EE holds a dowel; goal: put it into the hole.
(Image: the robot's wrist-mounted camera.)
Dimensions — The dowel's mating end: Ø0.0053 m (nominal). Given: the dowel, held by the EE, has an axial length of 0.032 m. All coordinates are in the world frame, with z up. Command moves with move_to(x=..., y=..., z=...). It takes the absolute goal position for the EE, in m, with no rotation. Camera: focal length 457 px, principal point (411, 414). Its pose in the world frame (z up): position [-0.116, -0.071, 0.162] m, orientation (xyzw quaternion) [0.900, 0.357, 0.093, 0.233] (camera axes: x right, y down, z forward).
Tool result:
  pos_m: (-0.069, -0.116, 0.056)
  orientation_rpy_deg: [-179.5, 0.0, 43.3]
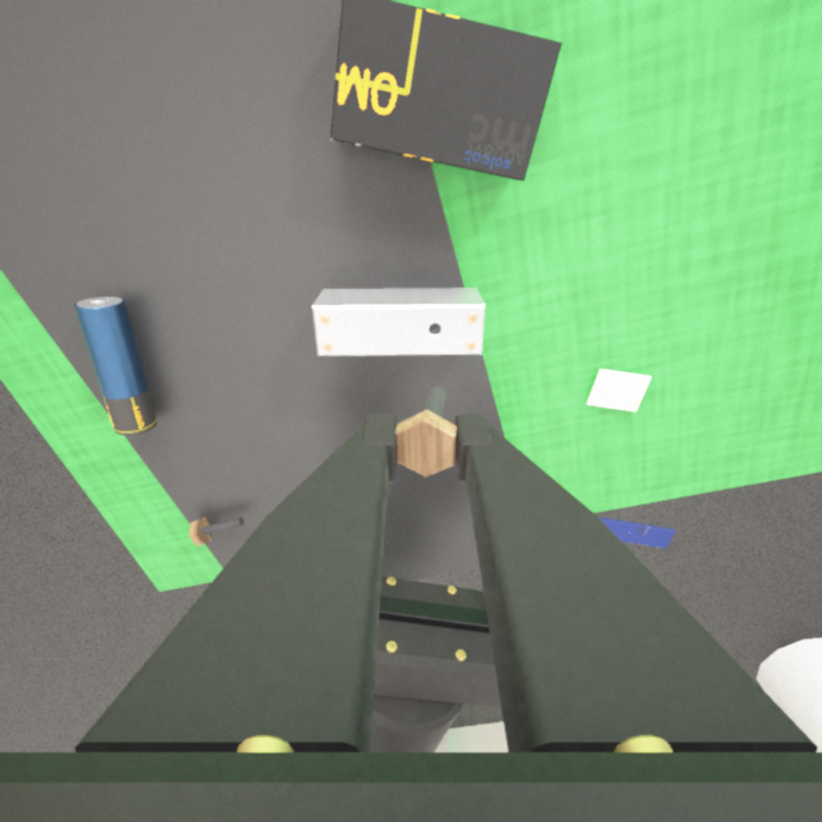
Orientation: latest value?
[-179.5, 0.0, 43.3]

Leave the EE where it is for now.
move_to(x=-0.069, y=-0.116, z=0.056)
